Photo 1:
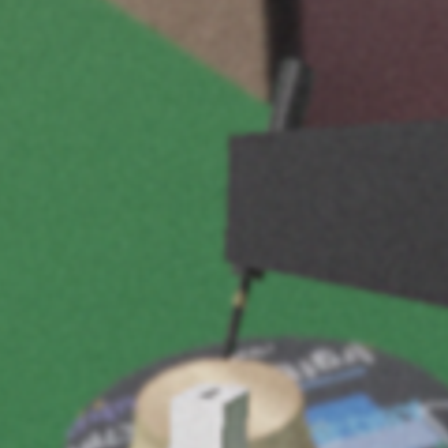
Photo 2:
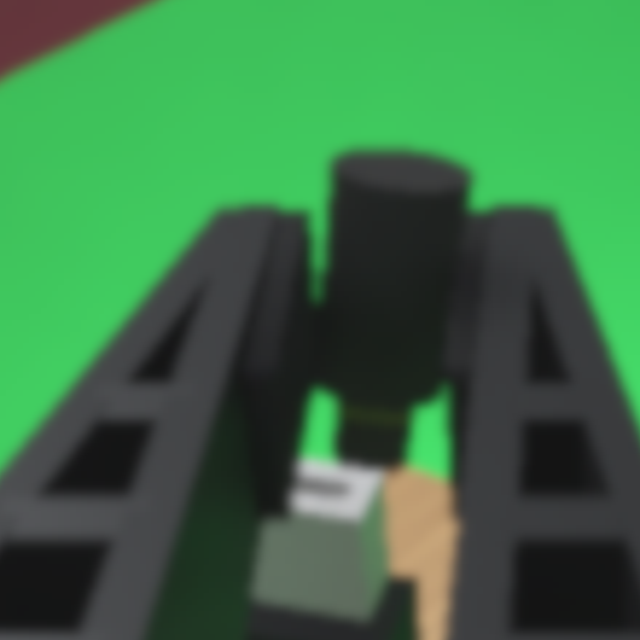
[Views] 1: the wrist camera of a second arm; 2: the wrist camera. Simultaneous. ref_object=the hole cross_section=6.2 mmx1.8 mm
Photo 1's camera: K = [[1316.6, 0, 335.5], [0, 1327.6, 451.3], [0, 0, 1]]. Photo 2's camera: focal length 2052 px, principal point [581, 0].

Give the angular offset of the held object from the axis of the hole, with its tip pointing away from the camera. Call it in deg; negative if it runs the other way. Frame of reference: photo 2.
+12.7

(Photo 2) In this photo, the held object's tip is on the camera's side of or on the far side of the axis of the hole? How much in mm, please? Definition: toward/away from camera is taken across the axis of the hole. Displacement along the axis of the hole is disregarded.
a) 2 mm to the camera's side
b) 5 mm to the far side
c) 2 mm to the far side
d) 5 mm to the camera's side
a

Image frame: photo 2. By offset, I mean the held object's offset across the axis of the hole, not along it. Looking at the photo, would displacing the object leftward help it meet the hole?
Yes

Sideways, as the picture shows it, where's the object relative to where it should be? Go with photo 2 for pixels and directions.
Too far right

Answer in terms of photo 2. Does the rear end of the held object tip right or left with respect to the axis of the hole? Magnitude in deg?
Right, 6.3°

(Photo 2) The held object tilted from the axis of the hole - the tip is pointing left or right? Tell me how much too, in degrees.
Left, 6.3°

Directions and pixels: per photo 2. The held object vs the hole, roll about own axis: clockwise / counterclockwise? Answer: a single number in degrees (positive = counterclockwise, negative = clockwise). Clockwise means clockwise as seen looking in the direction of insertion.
+13.1

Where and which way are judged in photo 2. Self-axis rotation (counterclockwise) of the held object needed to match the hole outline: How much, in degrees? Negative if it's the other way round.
-13.1
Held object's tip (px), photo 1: [225, 360]
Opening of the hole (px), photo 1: [212, 393]
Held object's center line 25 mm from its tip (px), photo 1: [287, 115]
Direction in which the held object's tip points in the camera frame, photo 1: [-0.25, 0.96, 0.07]
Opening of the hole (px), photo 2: [308, 485]
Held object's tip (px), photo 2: [369, 465]
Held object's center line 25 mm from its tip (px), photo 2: [396, 221]
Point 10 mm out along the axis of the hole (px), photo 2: [297, 374]
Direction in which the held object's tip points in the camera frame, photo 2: [-0.13, 0.75, 0.65]
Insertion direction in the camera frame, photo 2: [0.01, 0.87, 0.49]
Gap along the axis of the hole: 3 mm
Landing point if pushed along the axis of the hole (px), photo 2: [371, 493]
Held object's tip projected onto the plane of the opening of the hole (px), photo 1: [224, 385]

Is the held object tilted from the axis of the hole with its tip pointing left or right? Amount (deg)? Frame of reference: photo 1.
Left, 11.9°

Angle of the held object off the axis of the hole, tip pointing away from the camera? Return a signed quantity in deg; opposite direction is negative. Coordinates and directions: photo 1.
-7.7

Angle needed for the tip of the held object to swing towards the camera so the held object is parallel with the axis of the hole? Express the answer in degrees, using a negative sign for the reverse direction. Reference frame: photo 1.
-7.7
